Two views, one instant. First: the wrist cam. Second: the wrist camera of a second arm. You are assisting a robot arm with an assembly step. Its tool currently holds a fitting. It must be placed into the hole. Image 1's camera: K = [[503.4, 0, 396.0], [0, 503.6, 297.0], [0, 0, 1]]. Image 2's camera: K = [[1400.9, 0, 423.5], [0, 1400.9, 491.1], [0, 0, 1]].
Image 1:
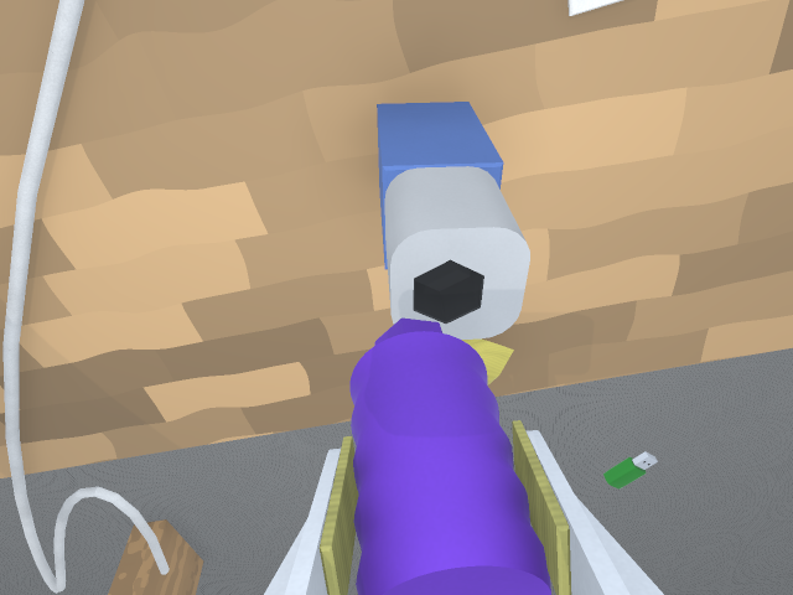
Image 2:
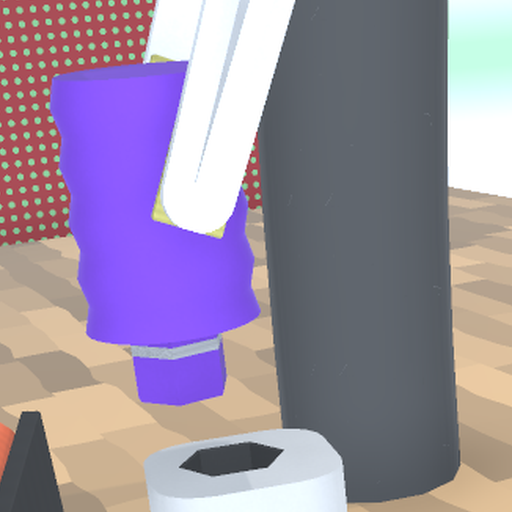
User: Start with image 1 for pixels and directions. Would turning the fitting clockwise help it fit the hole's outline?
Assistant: Yes.

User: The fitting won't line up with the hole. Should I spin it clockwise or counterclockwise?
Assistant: Spin it 16° clockwise.

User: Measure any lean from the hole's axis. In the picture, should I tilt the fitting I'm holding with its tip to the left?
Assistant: No

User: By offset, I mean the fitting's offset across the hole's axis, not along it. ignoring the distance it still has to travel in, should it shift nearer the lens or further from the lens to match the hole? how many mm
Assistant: nearer the lens, 4.6 mm

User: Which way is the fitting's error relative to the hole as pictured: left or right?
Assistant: Left

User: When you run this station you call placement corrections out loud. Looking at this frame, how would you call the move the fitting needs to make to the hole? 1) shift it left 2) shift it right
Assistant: 2
